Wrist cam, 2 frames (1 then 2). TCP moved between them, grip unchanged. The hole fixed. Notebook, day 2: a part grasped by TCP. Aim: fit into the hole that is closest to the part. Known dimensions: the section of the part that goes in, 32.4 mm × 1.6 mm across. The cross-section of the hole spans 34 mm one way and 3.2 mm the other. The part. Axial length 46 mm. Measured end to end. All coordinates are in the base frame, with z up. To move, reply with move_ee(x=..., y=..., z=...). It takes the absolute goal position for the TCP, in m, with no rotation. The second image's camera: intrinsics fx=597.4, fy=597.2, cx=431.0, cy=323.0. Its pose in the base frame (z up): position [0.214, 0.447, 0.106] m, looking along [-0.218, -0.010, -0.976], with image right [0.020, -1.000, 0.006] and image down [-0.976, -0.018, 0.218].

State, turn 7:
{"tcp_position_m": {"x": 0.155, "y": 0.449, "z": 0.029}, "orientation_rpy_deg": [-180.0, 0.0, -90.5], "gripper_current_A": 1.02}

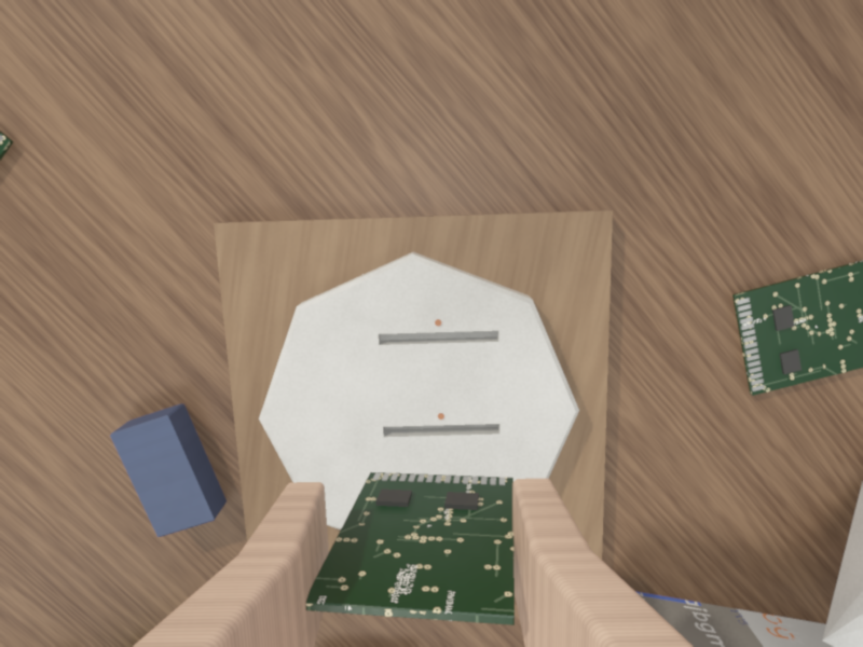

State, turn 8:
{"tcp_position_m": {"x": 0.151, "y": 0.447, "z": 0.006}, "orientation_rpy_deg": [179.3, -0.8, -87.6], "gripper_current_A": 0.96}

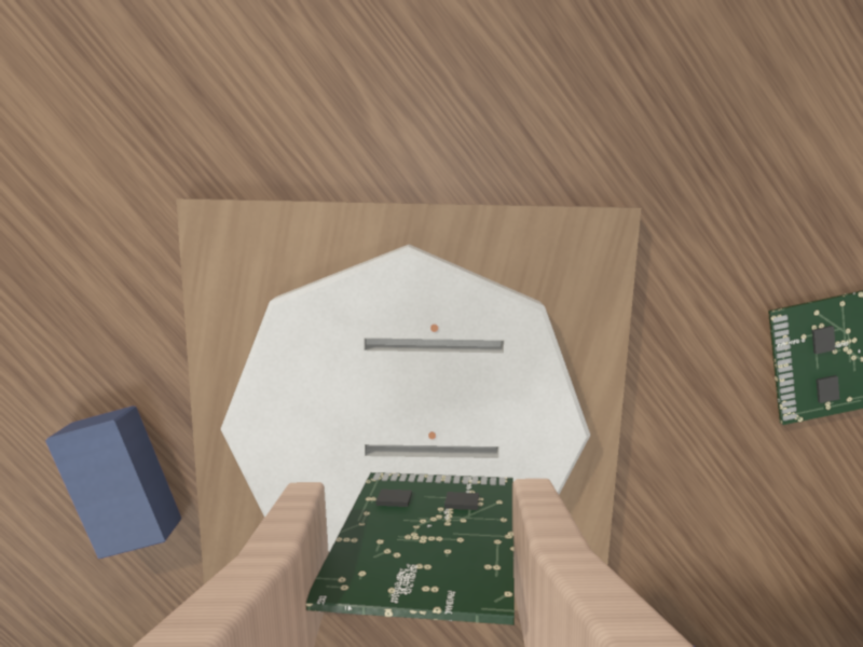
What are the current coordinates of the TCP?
{"x": 0.151, "y": 0.447, "z": 0.006}

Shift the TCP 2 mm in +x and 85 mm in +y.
move_ee(x=0.153, y=0.532, z=0.006)

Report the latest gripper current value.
0.96 A
